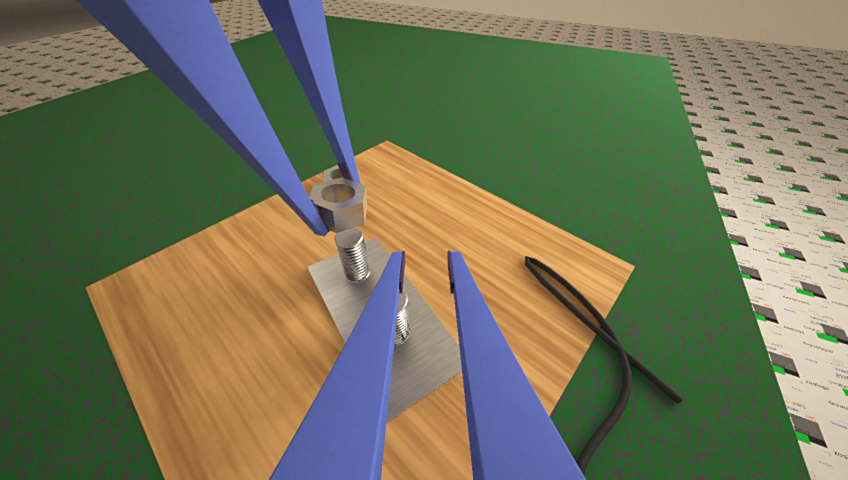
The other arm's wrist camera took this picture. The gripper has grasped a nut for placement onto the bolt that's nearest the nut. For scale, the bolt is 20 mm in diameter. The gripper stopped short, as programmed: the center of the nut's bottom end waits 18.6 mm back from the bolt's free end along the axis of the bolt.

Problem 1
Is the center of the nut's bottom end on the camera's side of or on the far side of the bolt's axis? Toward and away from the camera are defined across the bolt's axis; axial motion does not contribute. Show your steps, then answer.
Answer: Bottom at [340, 215], bolt at [348, 236]
Gap along the axis ≈ 18.6 mm
Pushed straight on, it lands at [345, 235]
Its miss has a component of 1.6 px away from the camera
Scale that way ≈ 1.01 px/mm
Offset = 1.6 / 1.01 = 1.6 mm
Answer: far side
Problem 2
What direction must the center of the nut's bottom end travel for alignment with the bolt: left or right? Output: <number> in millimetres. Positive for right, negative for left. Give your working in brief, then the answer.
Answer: Bottom at [340, 215], bolt at [348, 236]
Gap along the axis ≈ 18.6 mm
Pushed straight on, it lands at [345, 235]
Its miss has a component of 2.6 px left
Scale that way ≈ 1.49 px/mm
Offset = 2.6 / 1.49 = 1.7 mm
Answer: 1.7
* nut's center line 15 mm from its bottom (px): [338, 195]
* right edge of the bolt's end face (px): [361, 233]
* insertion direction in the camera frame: [-0.01, 0.69, 0.72]
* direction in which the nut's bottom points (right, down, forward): [-0.07, 0.75, 0.66]
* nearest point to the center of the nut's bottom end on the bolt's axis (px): [343, 216]
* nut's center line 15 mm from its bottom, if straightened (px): [336, 196]
